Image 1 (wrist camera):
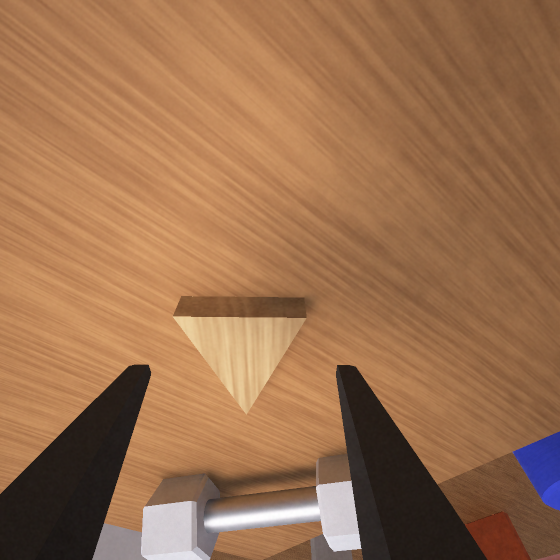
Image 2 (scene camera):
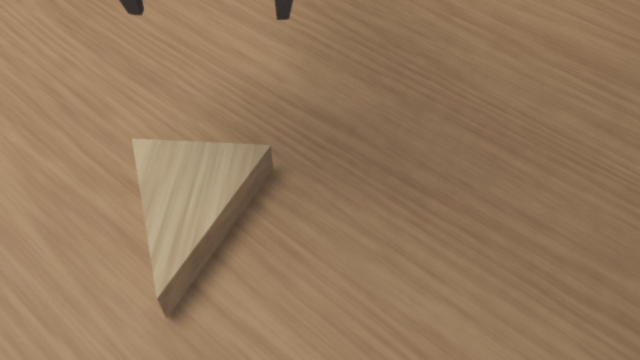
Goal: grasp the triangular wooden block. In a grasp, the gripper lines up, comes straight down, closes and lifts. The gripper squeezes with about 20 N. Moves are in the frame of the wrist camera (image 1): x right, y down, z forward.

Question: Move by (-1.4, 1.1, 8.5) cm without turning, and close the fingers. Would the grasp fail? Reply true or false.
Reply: false
